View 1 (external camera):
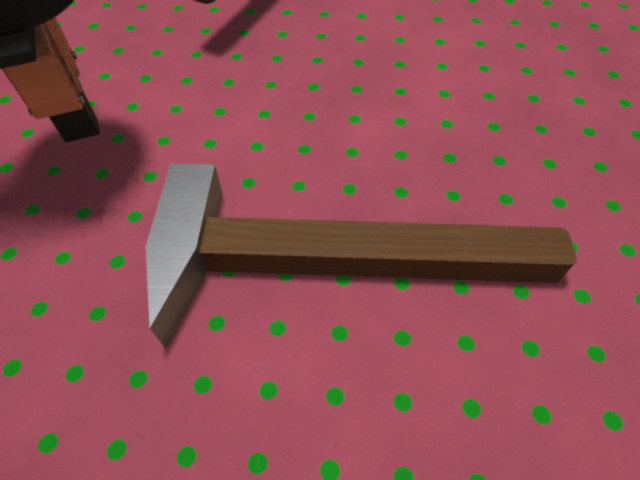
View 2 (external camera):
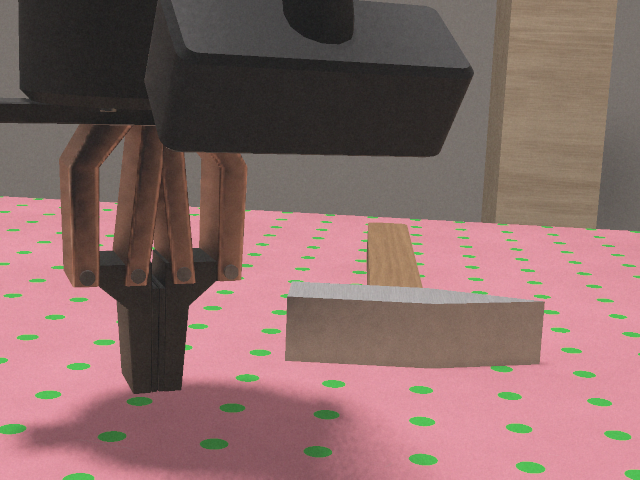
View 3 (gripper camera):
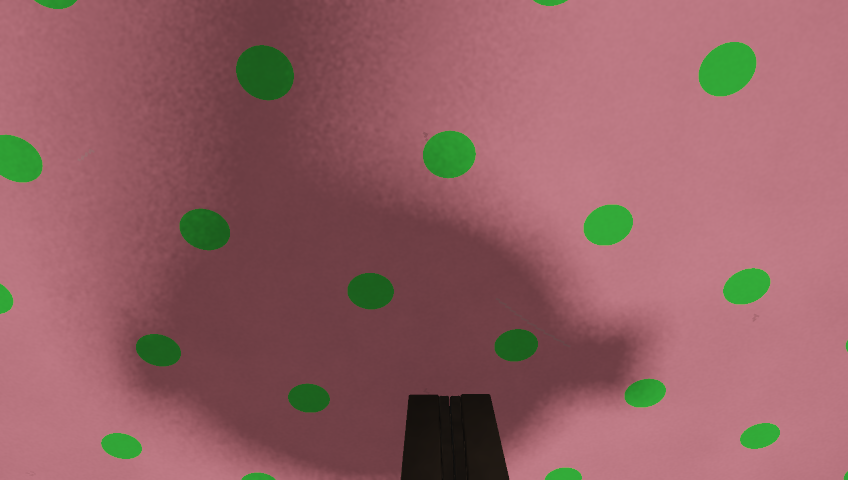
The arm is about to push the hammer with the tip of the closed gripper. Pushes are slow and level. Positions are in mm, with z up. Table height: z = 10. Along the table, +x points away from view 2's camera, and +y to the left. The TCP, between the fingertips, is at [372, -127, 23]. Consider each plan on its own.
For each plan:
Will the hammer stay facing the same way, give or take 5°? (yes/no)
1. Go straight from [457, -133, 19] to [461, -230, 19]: no
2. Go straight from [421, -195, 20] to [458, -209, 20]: yes
